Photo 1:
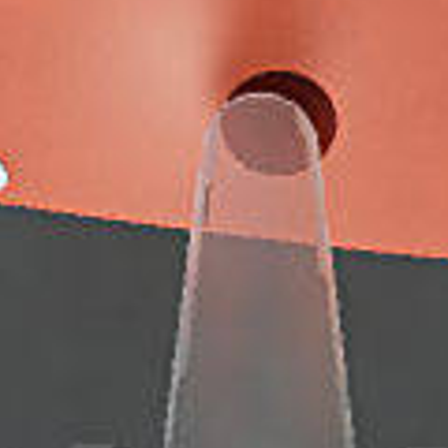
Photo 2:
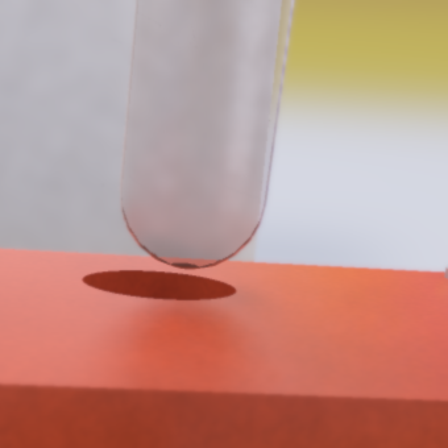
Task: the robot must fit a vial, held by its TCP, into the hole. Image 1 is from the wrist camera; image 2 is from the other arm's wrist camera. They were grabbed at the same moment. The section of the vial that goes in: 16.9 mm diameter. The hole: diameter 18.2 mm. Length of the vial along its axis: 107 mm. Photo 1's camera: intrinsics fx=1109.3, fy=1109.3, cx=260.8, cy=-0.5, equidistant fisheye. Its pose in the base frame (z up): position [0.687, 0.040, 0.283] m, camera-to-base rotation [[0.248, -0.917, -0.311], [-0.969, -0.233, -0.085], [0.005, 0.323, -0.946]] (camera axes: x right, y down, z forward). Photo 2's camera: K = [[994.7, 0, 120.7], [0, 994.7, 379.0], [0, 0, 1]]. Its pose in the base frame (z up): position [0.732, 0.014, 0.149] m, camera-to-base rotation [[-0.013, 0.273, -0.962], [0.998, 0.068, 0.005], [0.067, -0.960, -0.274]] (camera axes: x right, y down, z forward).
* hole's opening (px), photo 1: [279, 124]
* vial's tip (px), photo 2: [185, 265]
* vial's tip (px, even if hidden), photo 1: [260, 129]
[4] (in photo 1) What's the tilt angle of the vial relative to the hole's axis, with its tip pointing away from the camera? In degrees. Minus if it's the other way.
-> 3.7
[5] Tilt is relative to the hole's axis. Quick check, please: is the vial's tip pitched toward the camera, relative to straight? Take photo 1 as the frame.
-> No
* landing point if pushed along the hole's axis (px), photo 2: [183, 285]
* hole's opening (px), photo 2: [159, 284]
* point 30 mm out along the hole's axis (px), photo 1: [283, 222]
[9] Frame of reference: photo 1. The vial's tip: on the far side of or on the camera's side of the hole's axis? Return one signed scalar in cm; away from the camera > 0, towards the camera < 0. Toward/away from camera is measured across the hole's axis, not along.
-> 0.0
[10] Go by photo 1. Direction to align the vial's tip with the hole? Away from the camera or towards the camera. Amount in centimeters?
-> 0.0 cm
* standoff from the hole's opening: 0.2 cm
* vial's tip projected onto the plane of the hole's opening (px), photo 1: [260, 123]
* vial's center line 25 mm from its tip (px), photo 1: [260, 199]
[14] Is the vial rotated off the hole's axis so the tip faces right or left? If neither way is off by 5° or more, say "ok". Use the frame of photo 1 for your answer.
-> ok
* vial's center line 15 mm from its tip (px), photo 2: [199, 135]
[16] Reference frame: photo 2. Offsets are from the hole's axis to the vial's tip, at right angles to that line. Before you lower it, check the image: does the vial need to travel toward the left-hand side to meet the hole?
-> Yes
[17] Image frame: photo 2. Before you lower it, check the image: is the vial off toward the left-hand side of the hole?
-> No
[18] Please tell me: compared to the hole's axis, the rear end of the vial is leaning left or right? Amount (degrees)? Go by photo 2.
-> 1.4° right
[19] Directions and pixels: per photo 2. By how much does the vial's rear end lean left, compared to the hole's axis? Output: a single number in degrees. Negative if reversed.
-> -1.4
